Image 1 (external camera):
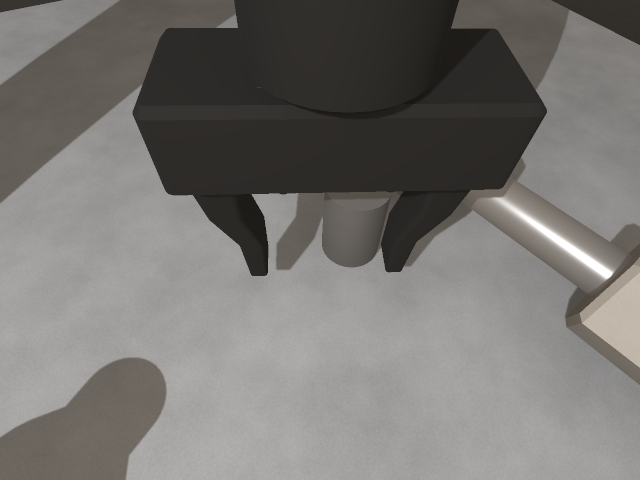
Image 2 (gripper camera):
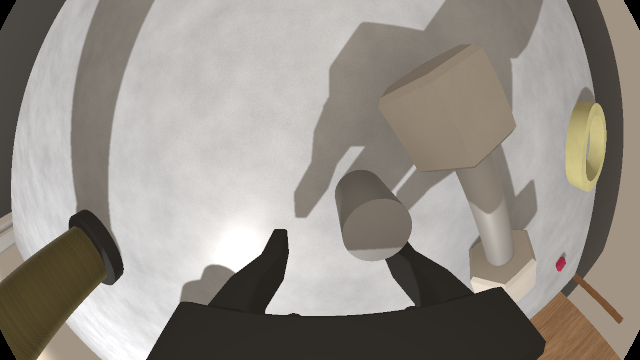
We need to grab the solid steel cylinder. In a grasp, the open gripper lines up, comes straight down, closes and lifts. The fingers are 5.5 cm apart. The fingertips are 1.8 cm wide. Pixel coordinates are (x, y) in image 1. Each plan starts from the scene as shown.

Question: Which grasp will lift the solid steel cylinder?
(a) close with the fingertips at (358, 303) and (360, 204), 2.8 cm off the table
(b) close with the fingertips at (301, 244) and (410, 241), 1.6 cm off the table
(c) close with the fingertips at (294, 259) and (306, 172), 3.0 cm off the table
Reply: (b)

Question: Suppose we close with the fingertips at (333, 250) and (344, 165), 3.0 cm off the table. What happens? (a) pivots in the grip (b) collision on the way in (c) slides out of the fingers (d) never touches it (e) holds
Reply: e

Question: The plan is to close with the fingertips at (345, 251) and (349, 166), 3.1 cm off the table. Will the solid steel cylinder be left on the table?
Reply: No

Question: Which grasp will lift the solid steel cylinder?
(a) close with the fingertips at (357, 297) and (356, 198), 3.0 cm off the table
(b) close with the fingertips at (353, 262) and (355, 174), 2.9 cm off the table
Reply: (b)

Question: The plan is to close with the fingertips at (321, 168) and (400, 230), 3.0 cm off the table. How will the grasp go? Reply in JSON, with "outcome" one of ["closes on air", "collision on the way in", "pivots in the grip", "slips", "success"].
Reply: {"outcome": "success"}

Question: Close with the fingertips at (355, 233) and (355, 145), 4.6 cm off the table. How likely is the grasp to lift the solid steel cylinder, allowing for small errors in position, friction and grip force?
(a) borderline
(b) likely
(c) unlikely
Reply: a

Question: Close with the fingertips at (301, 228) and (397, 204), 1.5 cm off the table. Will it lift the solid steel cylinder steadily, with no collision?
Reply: No

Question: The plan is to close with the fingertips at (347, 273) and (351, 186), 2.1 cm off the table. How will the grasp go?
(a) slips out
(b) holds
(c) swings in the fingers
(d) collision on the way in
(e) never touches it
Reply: b
